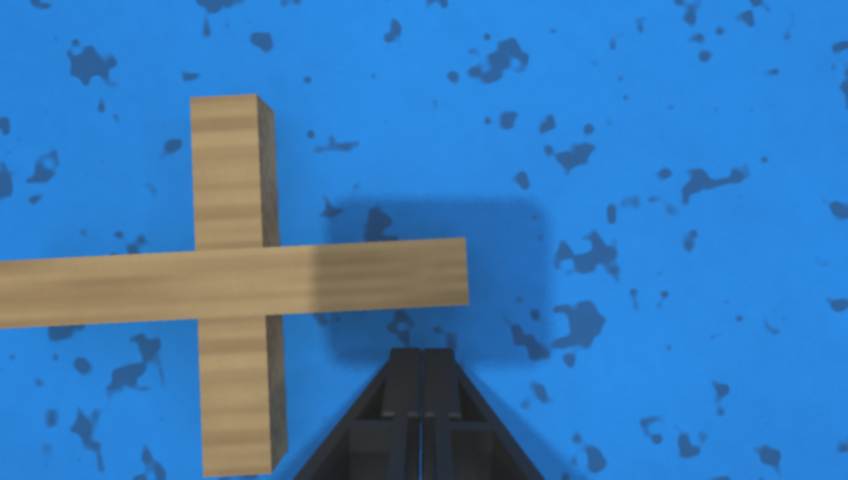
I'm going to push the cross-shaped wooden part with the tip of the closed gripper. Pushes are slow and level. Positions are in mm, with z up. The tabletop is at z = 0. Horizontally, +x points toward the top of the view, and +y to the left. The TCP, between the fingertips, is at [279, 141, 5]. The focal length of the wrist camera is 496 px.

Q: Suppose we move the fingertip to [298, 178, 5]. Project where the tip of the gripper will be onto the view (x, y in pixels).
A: [261, 293]

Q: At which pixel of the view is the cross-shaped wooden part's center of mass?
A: [241, 281]

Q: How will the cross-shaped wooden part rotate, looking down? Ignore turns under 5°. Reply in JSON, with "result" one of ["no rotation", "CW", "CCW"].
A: {"result": "no rotation"}

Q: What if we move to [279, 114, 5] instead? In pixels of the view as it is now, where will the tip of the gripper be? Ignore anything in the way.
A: [537, 376]
